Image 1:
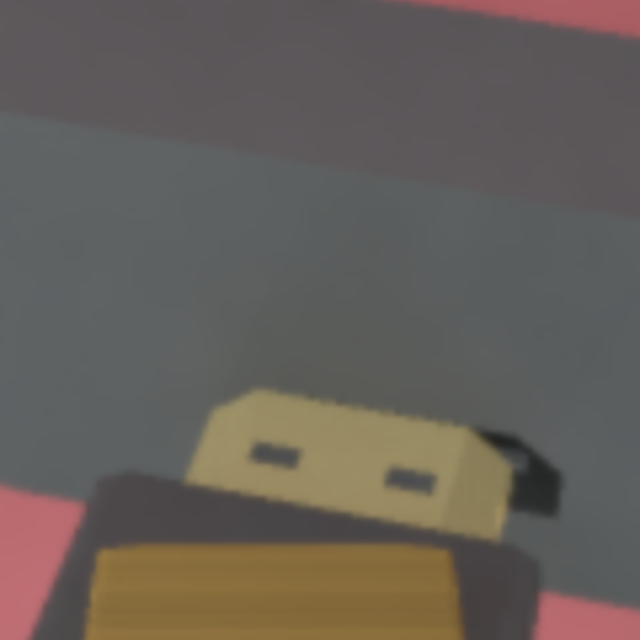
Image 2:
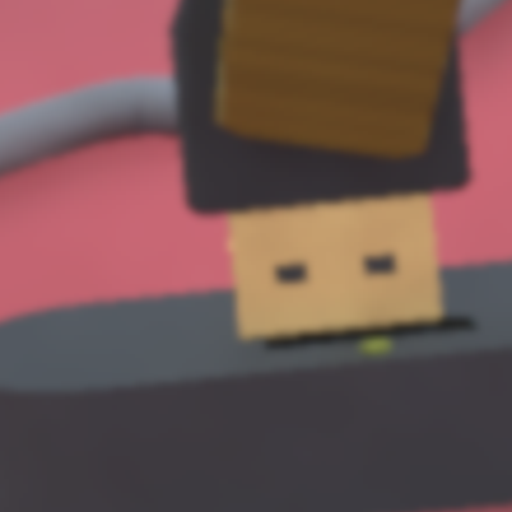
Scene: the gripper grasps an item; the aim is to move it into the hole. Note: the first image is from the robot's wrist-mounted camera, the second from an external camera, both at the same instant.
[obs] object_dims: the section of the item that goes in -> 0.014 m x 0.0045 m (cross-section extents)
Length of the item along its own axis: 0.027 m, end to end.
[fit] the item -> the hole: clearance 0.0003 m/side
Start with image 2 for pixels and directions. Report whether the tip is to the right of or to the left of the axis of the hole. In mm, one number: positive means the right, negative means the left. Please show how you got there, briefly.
Tip at [339, 326], hole at [369, 330]
Gap along the axis ≈ 0.4 mm
Pushed straight in, it lands at [340, 331]
Its miss has a component of 29.3 px to the left
Scale that way ≈ 14.36 px/mm
Offset = 29.3 / 14.36 = 2.0 mm
Answer: -2.0

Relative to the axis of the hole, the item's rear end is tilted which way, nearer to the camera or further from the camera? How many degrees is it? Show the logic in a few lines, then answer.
If it were straight, the item would be seen about 76° from end-on
It's seen about 82° from end-on
Its rear end leans 82 - 76 = 6° further from the camera, so its tip points nearer to the camera
Answer: Further, 6°
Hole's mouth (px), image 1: [405, 453]
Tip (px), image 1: [361, 442]
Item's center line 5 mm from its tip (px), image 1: [336, 515]
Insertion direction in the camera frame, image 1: [0.26, -0.79, 0.55]
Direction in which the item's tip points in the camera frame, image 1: [0.26, -0.73, 0.63]
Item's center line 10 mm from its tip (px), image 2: [326, 183]
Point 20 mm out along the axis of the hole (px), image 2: [344, 48]
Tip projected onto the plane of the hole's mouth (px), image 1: [363, 436]
